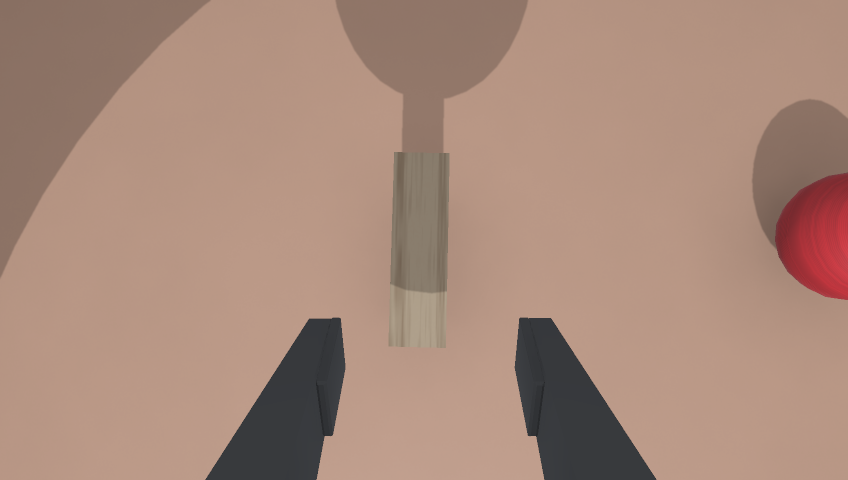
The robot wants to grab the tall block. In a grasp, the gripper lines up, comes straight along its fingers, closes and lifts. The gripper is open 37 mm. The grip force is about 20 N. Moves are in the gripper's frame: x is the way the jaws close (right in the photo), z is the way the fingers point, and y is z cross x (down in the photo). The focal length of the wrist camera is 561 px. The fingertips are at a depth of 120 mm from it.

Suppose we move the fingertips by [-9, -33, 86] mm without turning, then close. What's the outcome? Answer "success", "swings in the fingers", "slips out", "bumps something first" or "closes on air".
closes on air
